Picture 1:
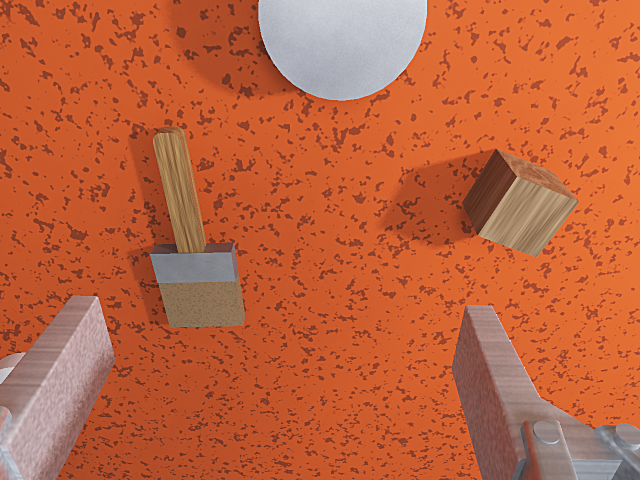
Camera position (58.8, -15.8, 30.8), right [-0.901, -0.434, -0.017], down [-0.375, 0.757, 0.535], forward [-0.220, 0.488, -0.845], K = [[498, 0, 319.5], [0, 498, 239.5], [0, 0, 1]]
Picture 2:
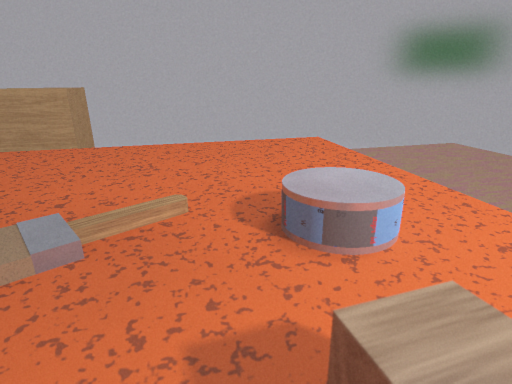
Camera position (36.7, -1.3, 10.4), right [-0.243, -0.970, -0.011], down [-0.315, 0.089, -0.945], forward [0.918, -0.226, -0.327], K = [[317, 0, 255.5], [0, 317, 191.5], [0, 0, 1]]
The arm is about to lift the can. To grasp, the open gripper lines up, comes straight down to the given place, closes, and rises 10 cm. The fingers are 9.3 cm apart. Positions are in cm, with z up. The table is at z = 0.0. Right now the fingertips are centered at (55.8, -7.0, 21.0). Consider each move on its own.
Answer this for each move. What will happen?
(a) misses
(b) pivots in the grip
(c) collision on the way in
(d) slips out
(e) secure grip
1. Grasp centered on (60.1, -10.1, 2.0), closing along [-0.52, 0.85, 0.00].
d
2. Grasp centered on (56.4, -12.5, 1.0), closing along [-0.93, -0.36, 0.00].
e
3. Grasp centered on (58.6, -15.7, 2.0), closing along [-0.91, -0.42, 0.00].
d
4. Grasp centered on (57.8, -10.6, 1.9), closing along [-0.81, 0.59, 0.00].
e
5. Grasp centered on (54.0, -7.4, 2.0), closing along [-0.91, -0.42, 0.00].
a
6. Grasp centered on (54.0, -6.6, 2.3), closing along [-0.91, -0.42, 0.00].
a
